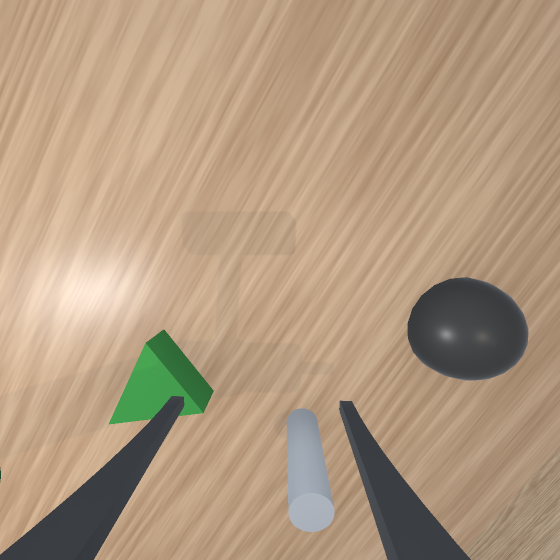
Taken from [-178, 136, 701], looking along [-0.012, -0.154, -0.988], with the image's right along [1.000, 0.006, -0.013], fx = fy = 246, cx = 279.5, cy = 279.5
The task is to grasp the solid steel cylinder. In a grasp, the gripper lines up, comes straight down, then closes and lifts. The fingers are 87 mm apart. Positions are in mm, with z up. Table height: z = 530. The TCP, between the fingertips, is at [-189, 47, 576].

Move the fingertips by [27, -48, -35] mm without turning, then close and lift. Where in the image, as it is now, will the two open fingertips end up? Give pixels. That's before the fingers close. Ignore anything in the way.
[244, 430] and [363, 433]

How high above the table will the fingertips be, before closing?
11 mm

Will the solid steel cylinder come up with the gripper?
Yes.

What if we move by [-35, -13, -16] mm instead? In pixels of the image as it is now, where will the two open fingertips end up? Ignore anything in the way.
[140, 402] and [277, 406]

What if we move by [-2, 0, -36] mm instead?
[201, 368] and [324, 371]

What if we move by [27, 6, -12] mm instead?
[235, 379] and [379, 382]

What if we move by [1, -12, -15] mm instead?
[196, 402] and [334, 406]

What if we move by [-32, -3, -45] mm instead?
[165, 365] and [282, 368]

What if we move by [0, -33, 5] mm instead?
[183, 461] and [339, 465]

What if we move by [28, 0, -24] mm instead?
[240, 377] and [373, 381]
